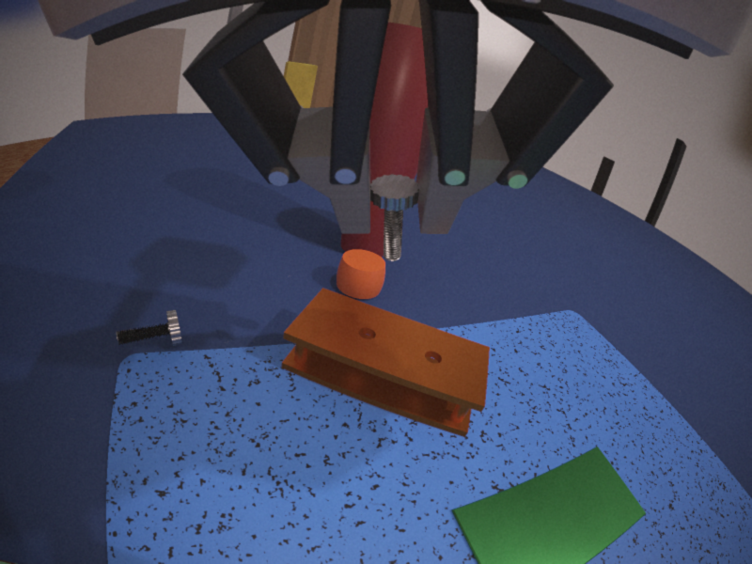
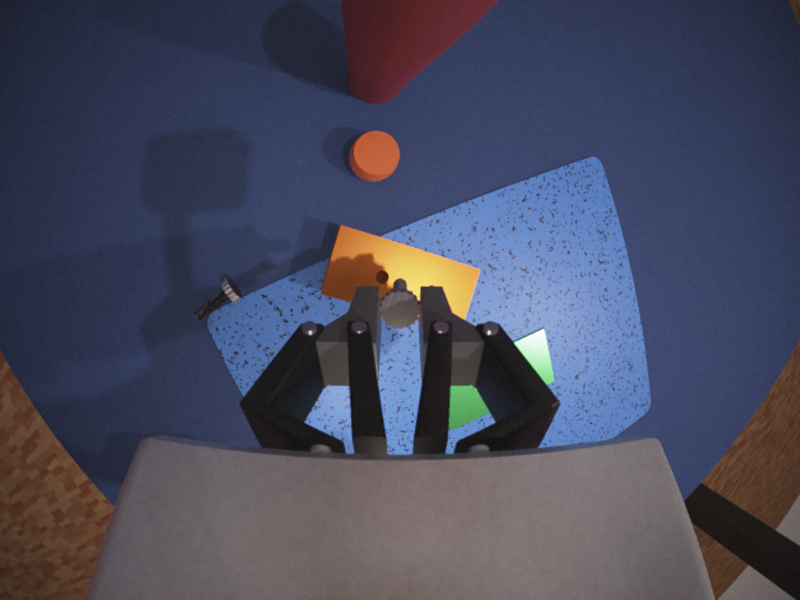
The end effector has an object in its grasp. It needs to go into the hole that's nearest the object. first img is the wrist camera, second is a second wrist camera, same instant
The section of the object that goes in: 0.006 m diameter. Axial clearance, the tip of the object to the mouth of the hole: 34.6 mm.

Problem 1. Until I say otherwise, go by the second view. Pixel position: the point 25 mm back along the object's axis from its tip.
x=400, y=308

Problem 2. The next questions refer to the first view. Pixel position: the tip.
x=392, y=255

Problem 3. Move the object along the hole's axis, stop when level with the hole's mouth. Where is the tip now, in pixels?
x=371, y=334

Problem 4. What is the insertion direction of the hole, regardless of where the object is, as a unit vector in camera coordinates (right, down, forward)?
[-0.21, 0.83, 0.51]

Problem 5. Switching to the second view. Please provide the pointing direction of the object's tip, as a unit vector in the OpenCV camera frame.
[0.00, -0.38, 0.93]

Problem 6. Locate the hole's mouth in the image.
x=382, y=277

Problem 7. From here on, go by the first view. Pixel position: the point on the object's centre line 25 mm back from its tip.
x=394, y=190

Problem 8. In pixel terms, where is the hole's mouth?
x=367, y=333

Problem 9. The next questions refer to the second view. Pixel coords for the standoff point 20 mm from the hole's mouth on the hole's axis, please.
x=389, y=280

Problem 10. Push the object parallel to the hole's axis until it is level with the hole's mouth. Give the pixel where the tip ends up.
x=385, y=277

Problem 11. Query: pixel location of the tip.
x=400, y=284

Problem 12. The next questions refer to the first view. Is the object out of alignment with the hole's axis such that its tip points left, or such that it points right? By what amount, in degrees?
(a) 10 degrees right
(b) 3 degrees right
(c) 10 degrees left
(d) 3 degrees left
a

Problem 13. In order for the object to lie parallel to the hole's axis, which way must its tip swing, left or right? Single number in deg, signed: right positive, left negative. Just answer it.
-10

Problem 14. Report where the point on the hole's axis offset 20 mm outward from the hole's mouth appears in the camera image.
x=378, y=290

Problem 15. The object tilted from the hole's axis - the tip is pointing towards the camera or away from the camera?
Away

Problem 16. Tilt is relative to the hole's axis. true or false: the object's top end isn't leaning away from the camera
true
